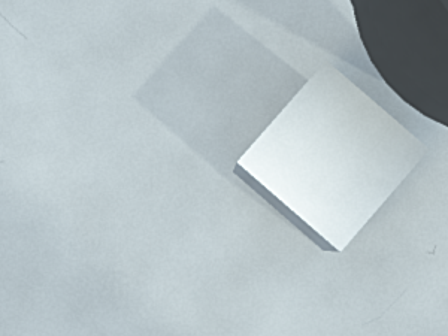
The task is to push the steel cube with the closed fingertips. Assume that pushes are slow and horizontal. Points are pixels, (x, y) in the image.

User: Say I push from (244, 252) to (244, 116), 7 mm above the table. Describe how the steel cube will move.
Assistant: It slides, and turns clockwise by about 35° (seen from above).
